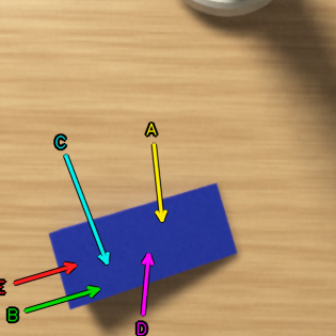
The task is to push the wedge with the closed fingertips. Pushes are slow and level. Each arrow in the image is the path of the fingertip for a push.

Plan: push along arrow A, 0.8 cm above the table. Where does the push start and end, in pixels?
From (154, 144) to (162, 220)

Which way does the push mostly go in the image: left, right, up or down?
down

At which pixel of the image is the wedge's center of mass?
(125, 248)

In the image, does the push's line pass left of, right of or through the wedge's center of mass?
Right of it

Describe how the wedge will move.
It slides, and turns clockwise by about 25° (seen from above).
